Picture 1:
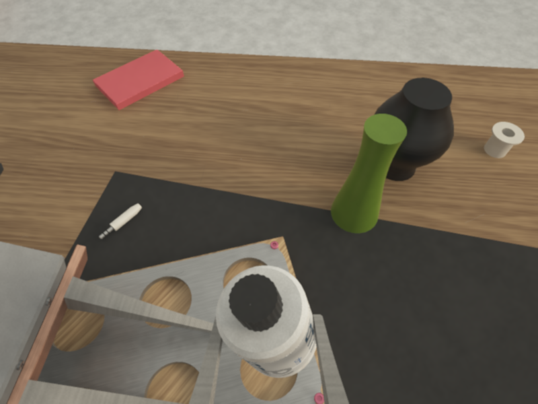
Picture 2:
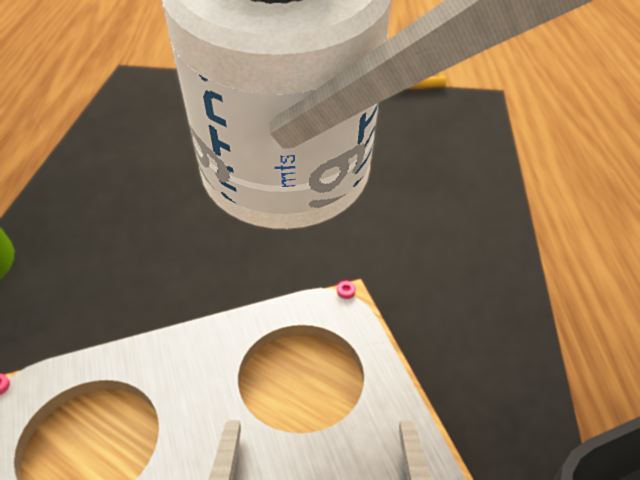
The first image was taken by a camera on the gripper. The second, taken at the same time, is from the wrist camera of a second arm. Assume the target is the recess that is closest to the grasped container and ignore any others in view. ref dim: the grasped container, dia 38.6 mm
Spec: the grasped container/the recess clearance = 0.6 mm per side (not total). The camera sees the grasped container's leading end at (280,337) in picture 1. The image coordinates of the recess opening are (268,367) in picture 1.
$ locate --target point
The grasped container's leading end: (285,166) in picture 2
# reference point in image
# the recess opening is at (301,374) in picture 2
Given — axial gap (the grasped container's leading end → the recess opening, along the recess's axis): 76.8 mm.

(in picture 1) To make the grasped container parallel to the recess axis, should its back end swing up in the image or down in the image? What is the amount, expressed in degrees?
1° down

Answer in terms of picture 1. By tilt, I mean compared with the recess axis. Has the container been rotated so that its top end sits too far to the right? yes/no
no

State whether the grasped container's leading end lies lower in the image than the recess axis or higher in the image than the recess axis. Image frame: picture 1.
higher

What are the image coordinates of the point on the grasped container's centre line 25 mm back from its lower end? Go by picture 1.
(270,323)

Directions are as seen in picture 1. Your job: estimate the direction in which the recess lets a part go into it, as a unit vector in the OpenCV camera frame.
[0.00, 0.55, 0.83]

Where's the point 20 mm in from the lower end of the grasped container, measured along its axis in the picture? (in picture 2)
(282,99)

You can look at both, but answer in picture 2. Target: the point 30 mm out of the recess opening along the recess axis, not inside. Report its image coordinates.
(299,313)

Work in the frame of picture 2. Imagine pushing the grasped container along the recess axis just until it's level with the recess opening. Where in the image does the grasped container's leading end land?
(292,360)

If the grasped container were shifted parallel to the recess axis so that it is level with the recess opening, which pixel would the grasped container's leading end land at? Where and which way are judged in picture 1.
(277,364)
